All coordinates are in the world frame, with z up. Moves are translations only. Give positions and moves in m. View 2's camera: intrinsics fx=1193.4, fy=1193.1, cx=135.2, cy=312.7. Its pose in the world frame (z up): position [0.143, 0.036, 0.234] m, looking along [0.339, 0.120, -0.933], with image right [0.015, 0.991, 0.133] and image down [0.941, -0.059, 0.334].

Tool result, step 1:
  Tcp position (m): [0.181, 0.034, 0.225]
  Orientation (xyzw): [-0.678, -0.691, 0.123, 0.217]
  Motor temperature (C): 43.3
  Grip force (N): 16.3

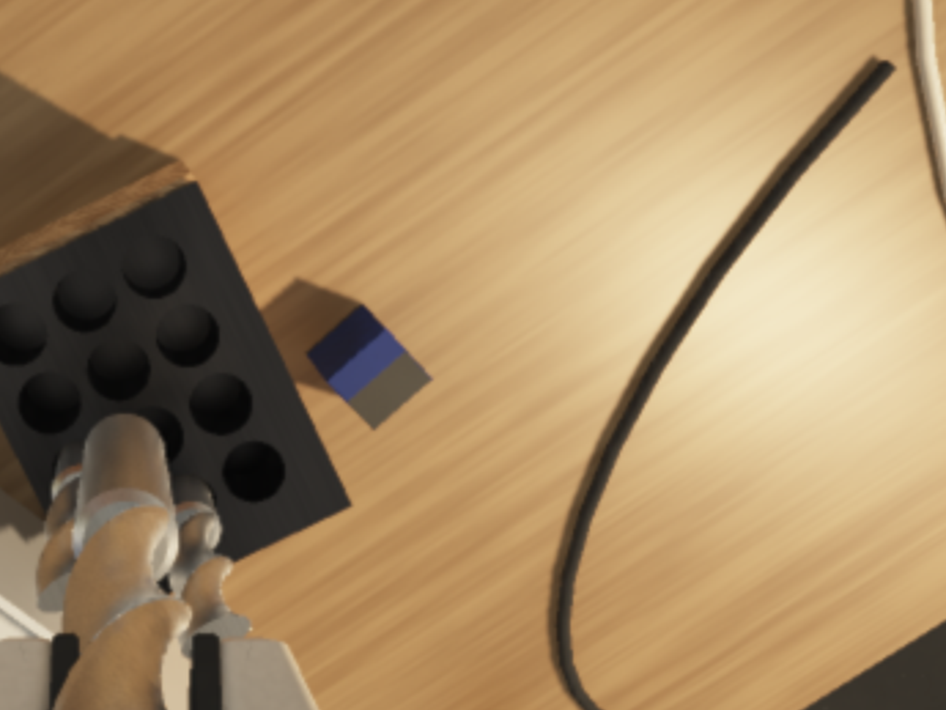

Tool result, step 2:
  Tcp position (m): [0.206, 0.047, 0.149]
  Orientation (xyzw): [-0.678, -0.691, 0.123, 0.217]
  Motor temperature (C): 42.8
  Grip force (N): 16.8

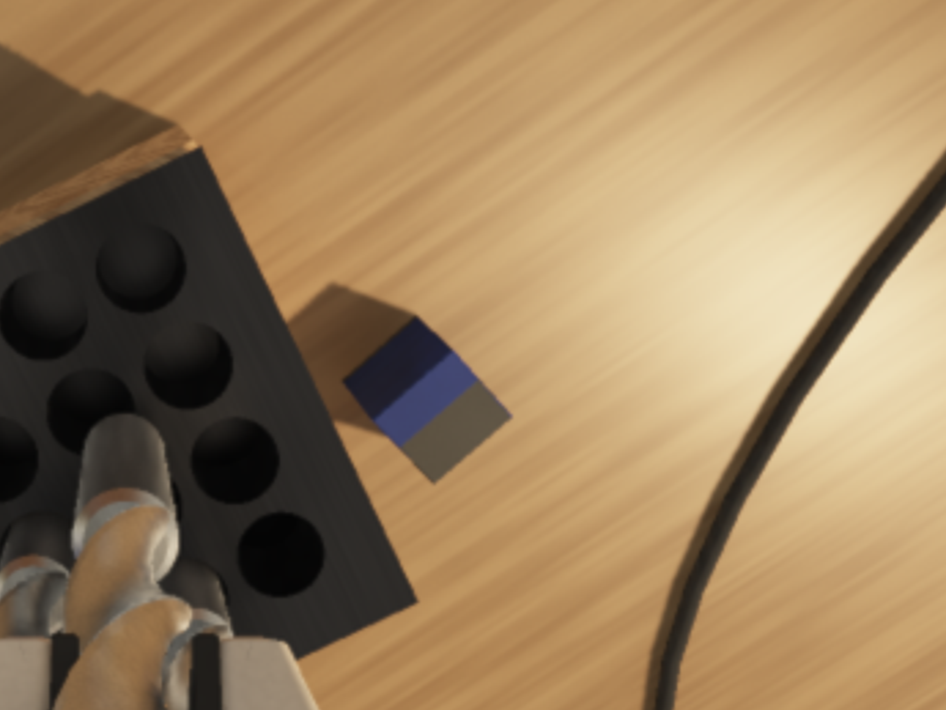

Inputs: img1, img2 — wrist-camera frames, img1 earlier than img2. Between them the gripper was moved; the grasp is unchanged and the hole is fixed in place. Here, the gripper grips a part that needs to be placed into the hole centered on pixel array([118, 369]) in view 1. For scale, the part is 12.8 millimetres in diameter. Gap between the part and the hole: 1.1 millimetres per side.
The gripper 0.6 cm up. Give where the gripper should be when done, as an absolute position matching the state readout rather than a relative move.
[0.206, 0.047, 0.155]
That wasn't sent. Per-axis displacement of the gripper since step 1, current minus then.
[0.025, 0.013, -0.076]
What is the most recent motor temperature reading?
42.8 C
